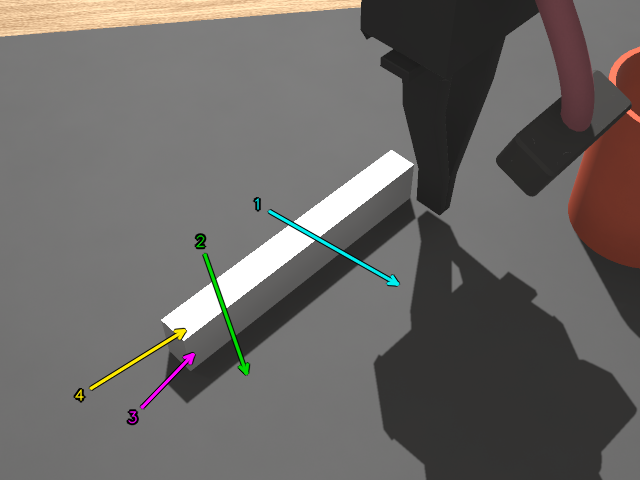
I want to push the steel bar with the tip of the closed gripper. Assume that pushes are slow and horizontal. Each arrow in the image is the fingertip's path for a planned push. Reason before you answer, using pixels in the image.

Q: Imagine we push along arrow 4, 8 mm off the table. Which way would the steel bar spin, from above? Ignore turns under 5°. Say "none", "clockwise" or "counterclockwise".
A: Center of mass: [297, 252]
Path: [91, 388] to [184, 330]
The line of the push goes through the center of mass.
That leaves almost no lever to turn it.
Answer: none
